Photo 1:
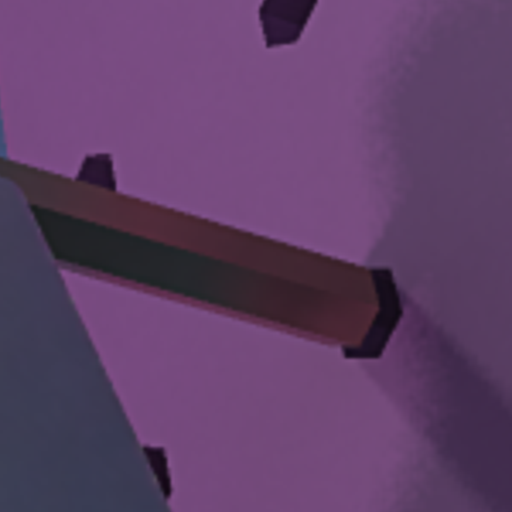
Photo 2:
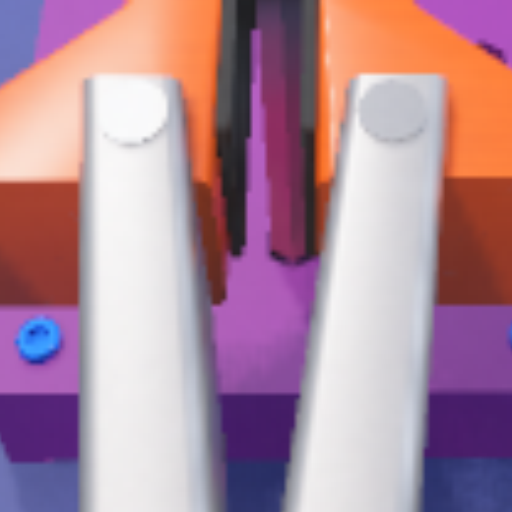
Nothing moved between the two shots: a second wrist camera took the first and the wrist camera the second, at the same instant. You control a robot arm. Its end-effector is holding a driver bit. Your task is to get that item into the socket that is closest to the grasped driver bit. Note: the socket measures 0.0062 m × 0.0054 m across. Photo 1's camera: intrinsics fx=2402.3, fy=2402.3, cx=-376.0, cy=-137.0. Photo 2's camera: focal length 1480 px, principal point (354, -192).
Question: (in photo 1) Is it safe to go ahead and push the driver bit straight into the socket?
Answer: Yes. It's lined up and straight, so slide it straight in.
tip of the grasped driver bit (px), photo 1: (353, 308)
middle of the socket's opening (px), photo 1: (367, 313)
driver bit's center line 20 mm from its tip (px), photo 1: (69, 225)
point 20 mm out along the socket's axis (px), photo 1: (83, 230)
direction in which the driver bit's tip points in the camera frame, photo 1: [0.90, 0.30, 0.33]
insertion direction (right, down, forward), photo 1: [0.90, 0.29, 0.32]
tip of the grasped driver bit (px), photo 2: (293, 238)
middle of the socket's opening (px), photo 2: (293, 243)
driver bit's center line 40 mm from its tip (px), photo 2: (284, 30)
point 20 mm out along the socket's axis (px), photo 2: (288, 150)
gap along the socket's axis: 1.0 mm
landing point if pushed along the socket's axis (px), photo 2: (293, 243)
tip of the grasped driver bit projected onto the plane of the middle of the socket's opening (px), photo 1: (367, 312)
